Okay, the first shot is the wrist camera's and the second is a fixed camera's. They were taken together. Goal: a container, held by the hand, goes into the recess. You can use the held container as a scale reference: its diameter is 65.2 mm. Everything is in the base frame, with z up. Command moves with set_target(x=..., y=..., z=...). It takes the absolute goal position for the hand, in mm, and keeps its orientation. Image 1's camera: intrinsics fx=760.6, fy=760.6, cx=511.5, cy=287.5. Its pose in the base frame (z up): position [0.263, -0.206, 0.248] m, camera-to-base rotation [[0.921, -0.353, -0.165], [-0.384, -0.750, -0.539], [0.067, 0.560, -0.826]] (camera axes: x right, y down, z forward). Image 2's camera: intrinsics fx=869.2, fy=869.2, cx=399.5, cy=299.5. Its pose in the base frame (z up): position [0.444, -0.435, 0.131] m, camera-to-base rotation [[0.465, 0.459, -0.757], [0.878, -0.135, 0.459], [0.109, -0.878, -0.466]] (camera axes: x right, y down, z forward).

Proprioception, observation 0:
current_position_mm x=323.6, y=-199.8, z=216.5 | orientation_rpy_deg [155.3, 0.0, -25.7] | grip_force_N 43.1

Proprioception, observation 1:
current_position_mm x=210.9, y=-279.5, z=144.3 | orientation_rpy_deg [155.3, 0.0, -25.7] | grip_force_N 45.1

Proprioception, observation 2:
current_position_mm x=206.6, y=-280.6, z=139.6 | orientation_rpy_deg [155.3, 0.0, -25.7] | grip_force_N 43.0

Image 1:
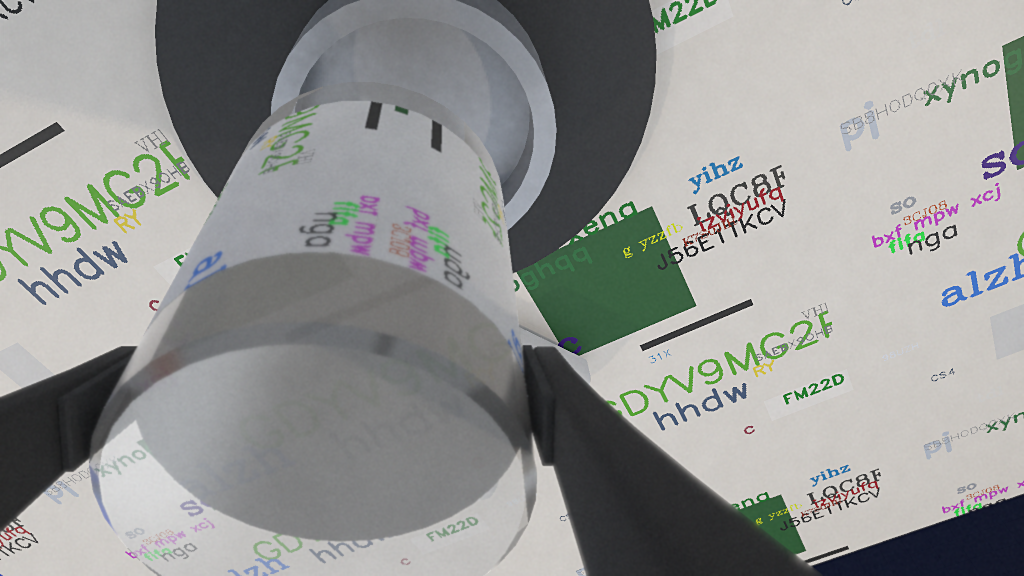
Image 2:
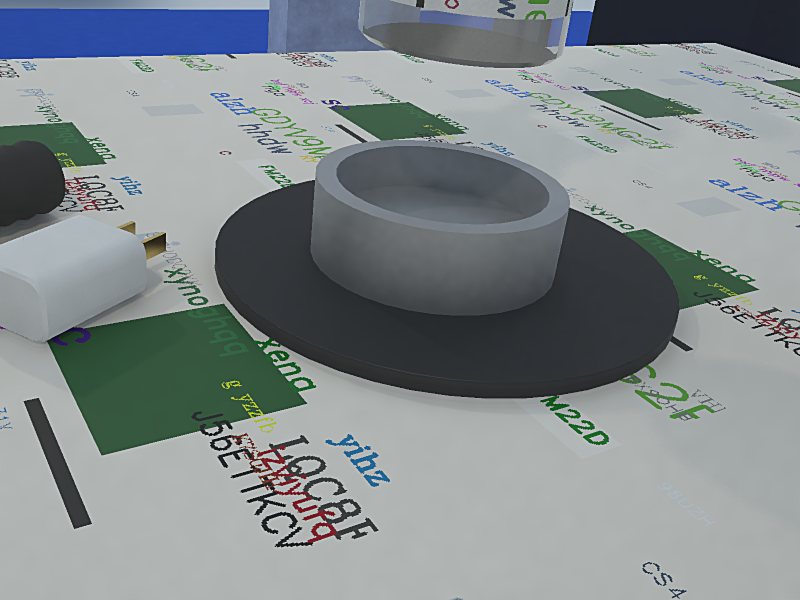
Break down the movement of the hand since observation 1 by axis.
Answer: x=-4.3, y=-1.1, z=-4.7
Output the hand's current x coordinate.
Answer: 206.6 mm
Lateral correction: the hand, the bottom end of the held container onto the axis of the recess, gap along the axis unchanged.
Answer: set_target(x=214.6, y=-284.9, z=139.6)
